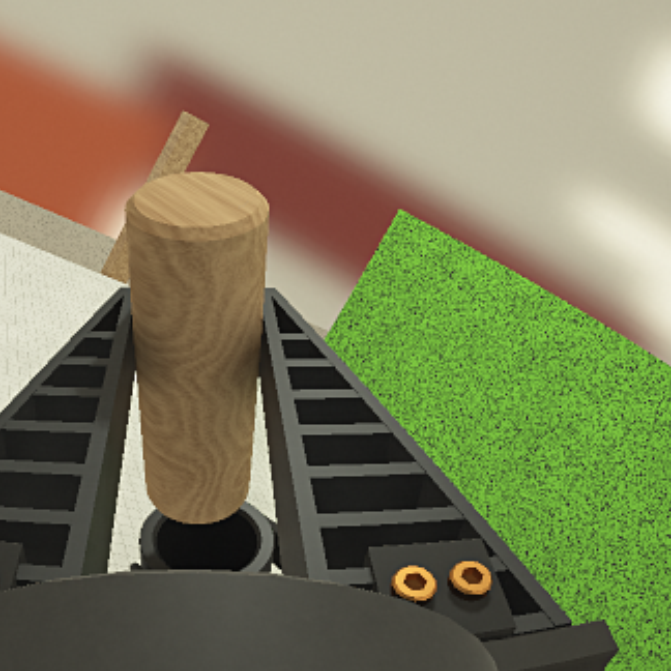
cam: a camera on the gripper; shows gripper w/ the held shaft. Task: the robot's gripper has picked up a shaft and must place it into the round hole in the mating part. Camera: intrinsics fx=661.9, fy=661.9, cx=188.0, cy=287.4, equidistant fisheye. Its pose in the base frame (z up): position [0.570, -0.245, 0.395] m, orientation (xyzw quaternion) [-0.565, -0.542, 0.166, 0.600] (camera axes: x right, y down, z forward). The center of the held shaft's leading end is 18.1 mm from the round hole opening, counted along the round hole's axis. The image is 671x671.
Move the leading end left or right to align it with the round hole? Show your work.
Leading end at (197,486), round hole at (207,537)
Gap along the axis ≈ 18.1 mm
Pushed straight in, it lands at (197,529)
Its miss has a component of 10.1 px left
Scale that way ≈ 3.29 px/mm
Offset = 10.1 / 3.29 = 3.1 mm
=> Right
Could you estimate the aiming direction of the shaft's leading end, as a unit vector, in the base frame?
[-0.11, 0.54, -0.83]
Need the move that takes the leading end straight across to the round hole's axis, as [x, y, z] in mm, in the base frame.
[4.3, 1.3, 0.8]
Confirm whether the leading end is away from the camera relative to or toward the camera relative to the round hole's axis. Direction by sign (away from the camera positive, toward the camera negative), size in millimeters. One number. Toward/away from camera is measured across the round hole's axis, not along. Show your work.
Leading end at (197,486), round hole at (207,537)
Gap along the axis ≈ 18.1 mm
Pushed straight in, it lands at (197,529)
Its miss has a component of 8.0 px away from the camera
Scale that way ≈ 2.37 px/mm
Offset = 8.0 / 2.37 = 3.4 mm
=> 3.4
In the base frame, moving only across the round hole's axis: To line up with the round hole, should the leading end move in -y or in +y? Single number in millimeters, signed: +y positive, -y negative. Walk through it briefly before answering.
Move right ≈ 3.1 mm, along [0.39, 0.80, 0.46]
Move away from the camera ≈ -3.4 mm, along [-0.92, 0.34, 0.19]
y: 3.1 × 0.8 + -3.4 × 0.34 = 1.3 mm
=> 1.3
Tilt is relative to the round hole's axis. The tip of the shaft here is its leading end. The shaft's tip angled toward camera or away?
away
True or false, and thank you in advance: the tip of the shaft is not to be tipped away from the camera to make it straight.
True
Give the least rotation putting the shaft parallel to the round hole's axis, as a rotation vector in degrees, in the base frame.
[-3, -6, -3]
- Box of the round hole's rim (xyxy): [156, 502, 257, 575]
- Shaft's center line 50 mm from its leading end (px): (197,353)
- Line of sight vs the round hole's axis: 42°
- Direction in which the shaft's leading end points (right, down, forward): [0.01, 0.83, 0.55]
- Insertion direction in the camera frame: [0.00, 0.90, 0.44]
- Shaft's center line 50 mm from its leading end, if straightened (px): (199,338)
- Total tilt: 7°
